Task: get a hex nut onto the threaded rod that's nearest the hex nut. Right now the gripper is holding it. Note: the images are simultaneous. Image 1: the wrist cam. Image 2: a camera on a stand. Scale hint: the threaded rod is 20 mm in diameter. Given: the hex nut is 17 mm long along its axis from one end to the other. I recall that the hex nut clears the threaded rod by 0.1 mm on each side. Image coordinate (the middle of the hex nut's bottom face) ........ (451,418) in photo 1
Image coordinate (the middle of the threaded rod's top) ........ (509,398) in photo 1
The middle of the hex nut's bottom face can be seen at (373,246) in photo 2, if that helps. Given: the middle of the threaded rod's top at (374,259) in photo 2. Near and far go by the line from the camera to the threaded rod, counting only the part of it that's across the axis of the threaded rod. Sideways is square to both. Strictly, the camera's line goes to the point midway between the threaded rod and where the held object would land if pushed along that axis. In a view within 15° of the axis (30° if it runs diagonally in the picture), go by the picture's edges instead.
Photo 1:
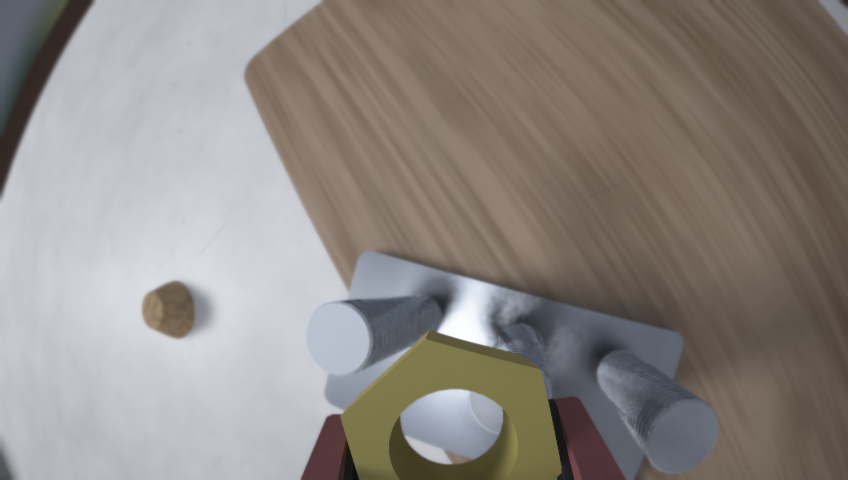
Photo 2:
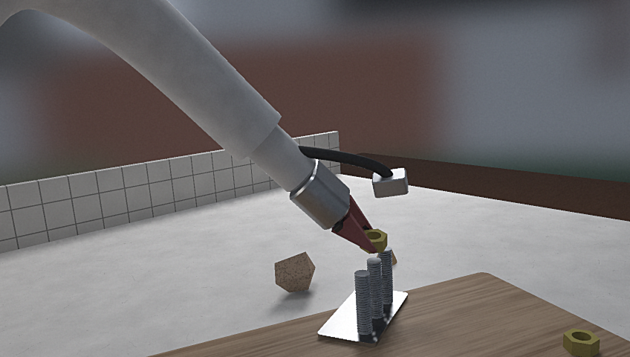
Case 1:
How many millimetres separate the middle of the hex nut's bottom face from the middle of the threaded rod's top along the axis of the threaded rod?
14 mm
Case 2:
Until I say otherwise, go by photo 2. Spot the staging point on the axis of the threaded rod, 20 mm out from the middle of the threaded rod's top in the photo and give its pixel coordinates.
(373,245)
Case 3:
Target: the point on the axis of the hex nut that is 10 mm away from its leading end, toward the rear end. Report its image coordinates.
(373,240)
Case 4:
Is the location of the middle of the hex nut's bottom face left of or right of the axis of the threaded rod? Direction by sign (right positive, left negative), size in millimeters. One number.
0
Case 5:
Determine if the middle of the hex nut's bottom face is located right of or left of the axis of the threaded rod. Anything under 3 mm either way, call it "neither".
neither
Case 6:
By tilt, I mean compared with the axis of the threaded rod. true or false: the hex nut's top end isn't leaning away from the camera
true
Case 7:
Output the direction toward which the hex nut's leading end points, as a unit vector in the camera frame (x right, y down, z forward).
[0.06, 0.91, 0.42]
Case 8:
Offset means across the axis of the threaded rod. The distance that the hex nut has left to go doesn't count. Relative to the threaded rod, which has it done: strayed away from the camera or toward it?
away
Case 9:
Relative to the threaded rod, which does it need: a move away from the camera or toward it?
toward
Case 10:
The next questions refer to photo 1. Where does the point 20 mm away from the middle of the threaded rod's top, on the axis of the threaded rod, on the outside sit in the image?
(502,428)
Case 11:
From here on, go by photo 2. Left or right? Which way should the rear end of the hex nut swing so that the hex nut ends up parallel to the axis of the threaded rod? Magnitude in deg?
1° left
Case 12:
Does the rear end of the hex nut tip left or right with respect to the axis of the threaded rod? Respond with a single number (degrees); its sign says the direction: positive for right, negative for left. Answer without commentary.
1
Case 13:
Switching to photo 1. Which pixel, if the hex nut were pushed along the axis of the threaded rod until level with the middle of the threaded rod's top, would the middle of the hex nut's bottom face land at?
(464,399)
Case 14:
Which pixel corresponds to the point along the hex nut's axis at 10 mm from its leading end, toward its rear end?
(452,435)
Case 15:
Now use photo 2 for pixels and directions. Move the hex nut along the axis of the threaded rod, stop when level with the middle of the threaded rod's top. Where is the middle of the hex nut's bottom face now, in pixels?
(374,256)
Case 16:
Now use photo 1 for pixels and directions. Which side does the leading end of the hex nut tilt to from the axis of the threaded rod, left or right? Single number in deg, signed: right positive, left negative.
-11
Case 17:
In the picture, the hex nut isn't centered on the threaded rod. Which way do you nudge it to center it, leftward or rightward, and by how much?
Rightward, 10 mm
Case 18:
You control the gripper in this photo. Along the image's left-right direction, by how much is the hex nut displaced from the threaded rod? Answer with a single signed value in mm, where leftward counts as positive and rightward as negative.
+10 mm
